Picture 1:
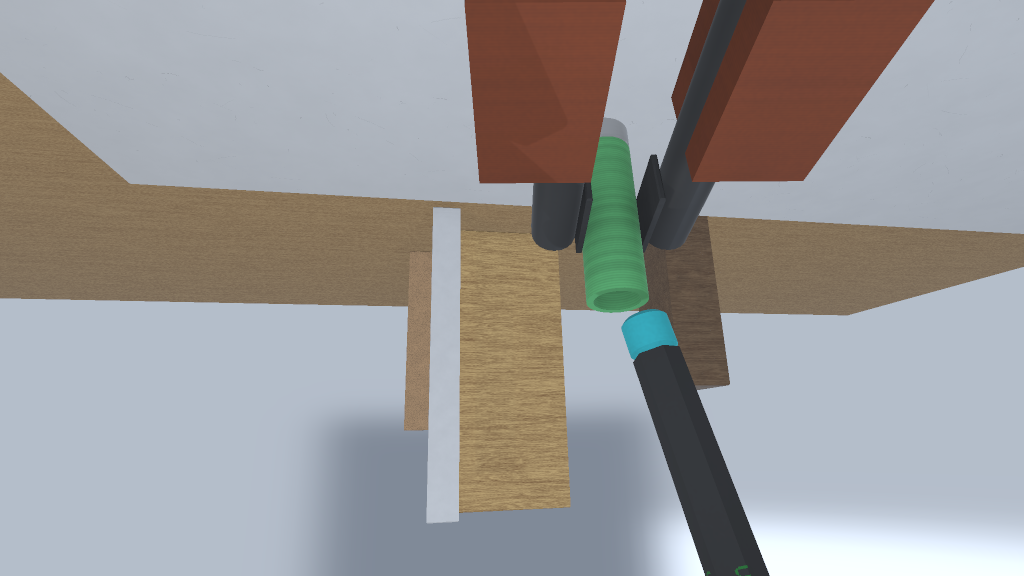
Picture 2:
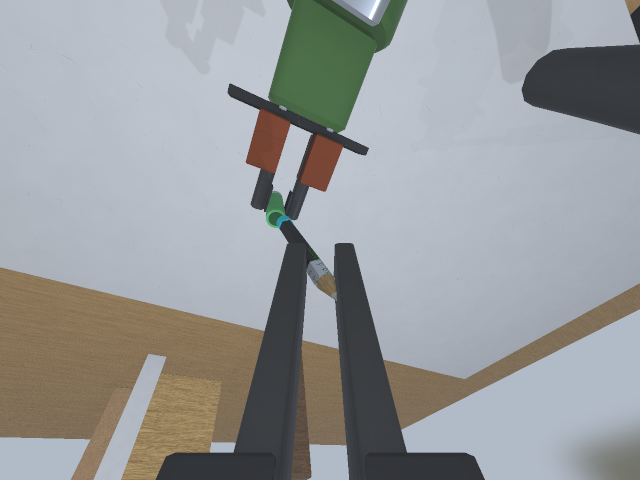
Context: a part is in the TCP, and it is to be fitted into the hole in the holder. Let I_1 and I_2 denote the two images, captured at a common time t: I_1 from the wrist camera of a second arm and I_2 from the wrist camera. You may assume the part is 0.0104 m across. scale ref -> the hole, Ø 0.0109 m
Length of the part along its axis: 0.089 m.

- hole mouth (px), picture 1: (617, 300)
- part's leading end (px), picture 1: (642, 318)
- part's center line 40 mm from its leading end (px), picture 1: (712, 508)
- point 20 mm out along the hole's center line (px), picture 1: (626, 386)
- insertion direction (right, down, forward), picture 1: [0.00, -0.91, 0.42]
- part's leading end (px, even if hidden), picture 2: (283, 221)
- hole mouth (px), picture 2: (276, 219)
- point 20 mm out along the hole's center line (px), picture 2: (276, 230)
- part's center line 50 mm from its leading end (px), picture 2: (307, 255)
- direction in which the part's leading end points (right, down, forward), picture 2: [-0.38, -0.45, 0.81]
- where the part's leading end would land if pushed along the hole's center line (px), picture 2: (283, 219)
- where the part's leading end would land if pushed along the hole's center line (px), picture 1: (640, 298)

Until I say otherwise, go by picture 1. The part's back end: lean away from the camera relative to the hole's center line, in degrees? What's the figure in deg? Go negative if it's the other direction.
-1.3

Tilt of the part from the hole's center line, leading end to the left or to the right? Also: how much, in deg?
left, 11.8°

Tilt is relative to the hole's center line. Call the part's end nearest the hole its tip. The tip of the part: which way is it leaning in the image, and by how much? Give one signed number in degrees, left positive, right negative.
11.8°

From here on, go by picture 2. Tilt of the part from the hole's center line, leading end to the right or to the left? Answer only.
left

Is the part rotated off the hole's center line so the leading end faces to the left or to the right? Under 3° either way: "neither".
left

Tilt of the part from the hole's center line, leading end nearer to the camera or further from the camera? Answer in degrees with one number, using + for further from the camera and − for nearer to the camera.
-0.6
